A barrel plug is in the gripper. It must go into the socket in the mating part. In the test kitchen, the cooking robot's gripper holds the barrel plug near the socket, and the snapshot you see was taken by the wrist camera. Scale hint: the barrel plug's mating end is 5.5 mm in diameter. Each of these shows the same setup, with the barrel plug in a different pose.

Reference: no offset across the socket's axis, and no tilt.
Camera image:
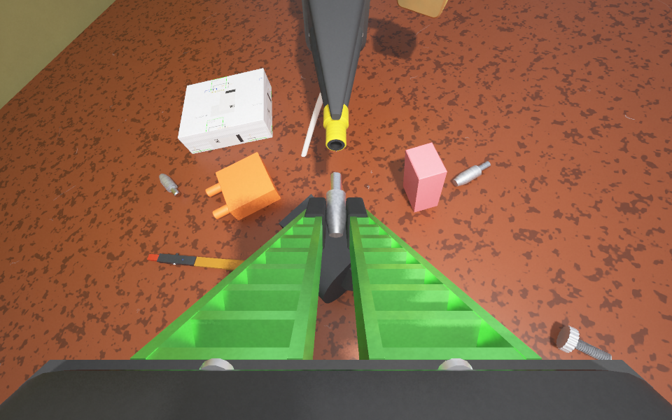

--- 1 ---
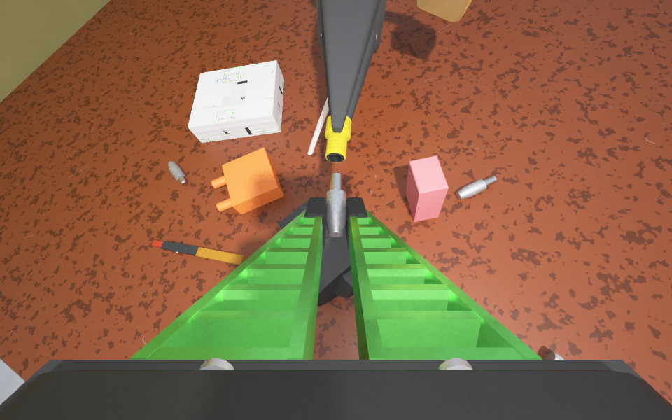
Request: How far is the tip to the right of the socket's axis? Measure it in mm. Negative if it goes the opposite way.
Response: 1.3

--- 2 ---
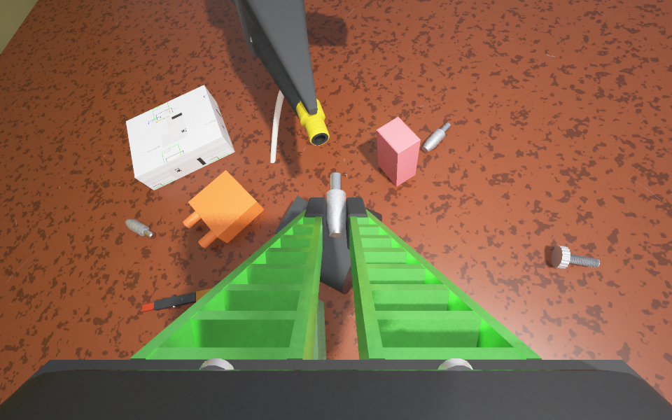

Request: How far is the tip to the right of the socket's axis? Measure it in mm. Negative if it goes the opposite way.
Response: 1.5

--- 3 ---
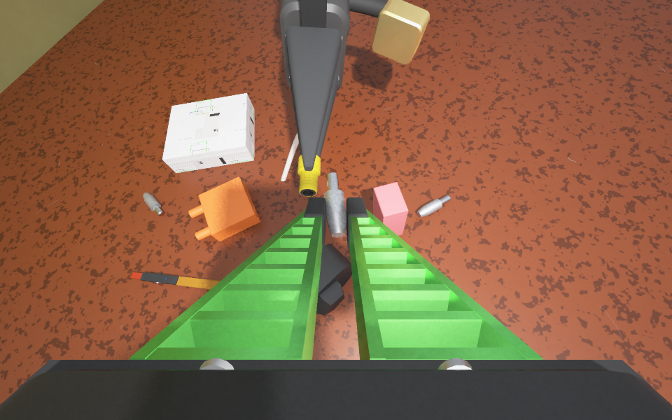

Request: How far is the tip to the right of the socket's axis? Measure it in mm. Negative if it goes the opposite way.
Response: 12.2

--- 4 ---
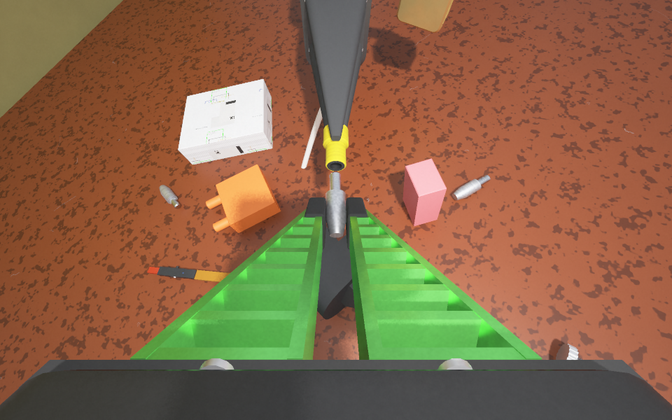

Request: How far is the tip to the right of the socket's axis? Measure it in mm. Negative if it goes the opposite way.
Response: -0.3
